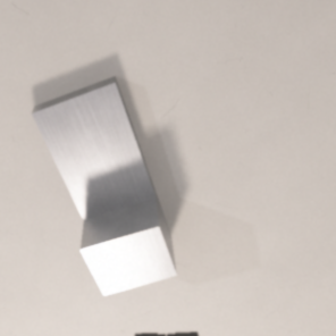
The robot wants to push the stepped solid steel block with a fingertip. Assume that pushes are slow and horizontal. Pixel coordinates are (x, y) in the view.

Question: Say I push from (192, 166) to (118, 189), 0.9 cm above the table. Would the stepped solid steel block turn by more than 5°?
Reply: Yes.
